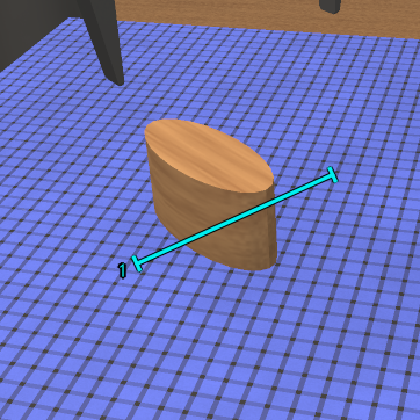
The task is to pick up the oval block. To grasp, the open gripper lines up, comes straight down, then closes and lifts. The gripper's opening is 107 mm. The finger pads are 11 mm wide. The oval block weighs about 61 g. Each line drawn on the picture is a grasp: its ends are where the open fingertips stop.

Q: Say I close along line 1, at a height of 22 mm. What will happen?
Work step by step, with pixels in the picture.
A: Open fingertips: (136, 263) and (332, 174)
Way in: clear.
The fingers overlap it by 19 mm from their tips.
Width at the pads: 29 mm
Once gripped, the pads press on it about 20° from head-on.
Weight: about 61 g
Center of mass: (209, 191), 29 mm horizontally from the middle of where it's gripped
The pads can hold that.
Answer: It's held firmly, and lifts cleanly.
